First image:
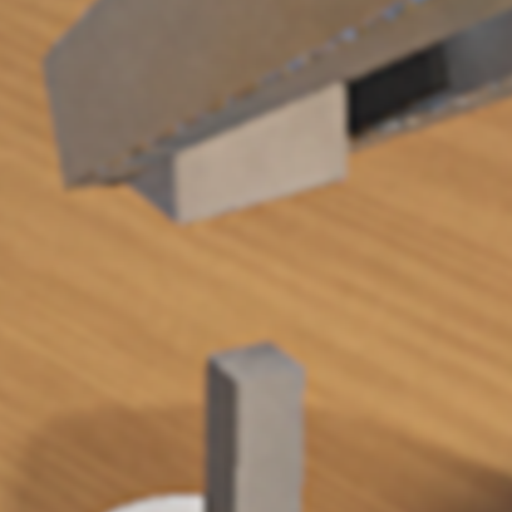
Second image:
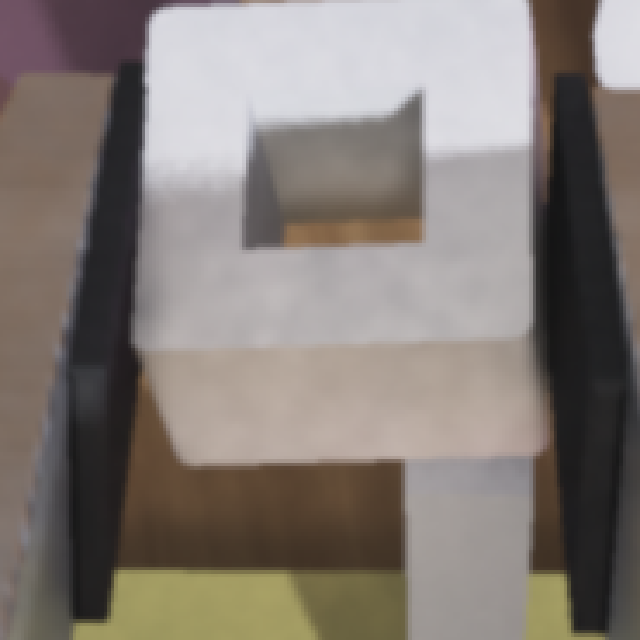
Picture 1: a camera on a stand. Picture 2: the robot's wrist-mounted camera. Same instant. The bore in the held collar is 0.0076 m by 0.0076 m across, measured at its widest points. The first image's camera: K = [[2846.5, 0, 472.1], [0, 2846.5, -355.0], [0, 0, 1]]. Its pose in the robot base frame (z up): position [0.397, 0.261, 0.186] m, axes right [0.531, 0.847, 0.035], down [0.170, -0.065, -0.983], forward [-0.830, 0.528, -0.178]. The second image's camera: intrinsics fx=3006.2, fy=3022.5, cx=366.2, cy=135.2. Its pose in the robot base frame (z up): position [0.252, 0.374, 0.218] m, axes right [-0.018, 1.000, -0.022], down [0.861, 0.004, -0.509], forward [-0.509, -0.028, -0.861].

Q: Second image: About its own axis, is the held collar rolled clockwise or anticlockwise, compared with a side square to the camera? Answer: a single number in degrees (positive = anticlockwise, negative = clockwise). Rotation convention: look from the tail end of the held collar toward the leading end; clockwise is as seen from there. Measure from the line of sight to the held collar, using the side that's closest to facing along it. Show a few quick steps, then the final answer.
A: Across its leading end, its midline runs from (184, 301) to (547, 288)
Square to the camera, that would run from (187, 338) to (541, 251)
So it's rolled about 13° clockwise
So: -13
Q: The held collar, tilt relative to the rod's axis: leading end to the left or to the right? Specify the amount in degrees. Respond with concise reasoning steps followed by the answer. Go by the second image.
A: Leading end at (364, 294)
10 mm back along its center line: (338, 187)
If it were straight, that would be at (359, 185)
The difference has a component of 20.8 px to the left
At about 23.45 px/mm, that's 20.8 / 23.45 = 0.9 mm
Its tail end leans asin(0.9 / 10) = 5° that way, so its leading end points to the right
So: right, 5°
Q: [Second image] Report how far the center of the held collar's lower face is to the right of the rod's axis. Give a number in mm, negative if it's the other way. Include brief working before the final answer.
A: Leading end at (364, 294), rod at (469, 435)
Gap along the axis ≈ 19.4 mm
Pushed straight on, it lands at (373, 472)
Its miss has a component of 96.4 px to the left
Scale that way ≈ 19.53 px/mm
Offset = 96.4 / 19.53 = 4.9 mm
So: -4.9
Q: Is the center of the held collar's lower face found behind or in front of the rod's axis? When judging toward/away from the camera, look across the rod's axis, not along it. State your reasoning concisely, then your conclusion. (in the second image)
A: The second image: leading end at (364, 294), rod at (469, 435)
The first image: leading end at (220, 170), rod at (255, 361)
Let g be the gap along the axis, d the offset away from the second image's camera, and s the offset to the right in the second image
s ≈ -4.9 mm
In the second image it looks 6.3 mm out along the axis: 0.42 g + 0.91 d + 0.03 s = 6.3
In the first image it looks 16.0 mm out along the axis: 0.91 g + 0.36 d + 0.2 s = 16.0
Solving: g = 19.4 mm, d = -1.9 mm
So: in front
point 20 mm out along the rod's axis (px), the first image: (259, 148)
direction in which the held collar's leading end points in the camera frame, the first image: [0.04, 0.97, 0.23]
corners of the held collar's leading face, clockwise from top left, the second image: (193, 143), (545, 129), (549, 457), (176, 468)
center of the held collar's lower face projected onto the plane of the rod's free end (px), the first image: (216, 381)
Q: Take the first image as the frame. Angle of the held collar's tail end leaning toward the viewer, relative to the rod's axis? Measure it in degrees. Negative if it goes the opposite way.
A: 3
